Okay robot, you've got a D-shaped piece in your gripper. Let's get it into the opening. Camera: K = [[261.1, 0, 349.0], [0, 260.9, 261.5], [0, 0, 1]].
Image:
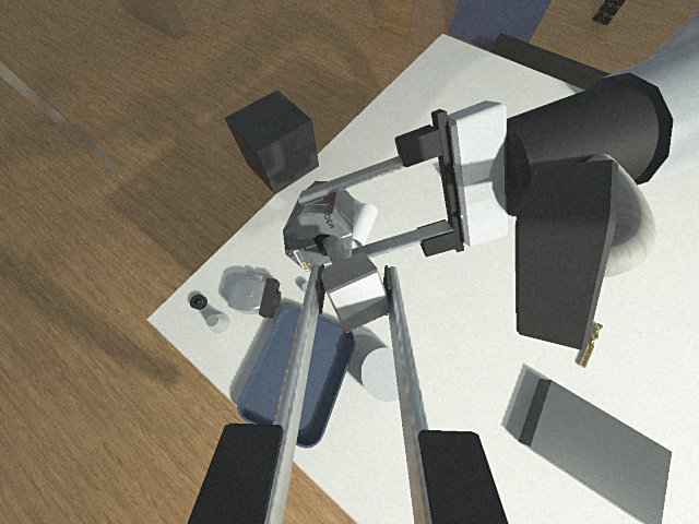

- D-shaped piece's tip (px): x=332, y=247
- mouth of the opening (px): x=324, y=245
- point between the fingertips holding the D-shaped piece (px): x=354, y=278
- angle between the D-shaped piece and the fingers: 20°
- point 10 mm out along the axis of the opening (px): x=323, y=253
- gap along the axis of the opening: 3.6 mm
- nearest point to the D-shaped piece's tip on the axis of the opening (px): x=324, y=248
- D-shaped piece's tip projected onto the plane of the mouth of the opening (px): x=332, y=244
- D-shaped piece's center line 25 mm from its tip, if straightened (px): x=328, y=269
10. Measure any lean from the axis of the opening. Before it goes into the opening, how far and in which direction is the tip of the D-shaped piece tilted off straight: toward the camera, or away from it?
17° away from the camera
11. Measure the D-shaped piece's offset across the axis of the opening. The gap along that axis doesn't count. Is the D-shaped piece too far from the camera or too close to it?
Too close to the camera, by 1.6 mm.
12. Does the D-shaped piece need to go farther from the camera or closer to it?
Farther from the camera, by 1.6 mm.
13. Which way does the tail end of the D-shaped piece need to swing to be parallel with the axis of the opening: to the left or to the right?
left
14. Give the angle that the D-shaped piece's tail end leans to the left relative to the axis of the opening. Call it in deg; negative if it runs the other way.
-12
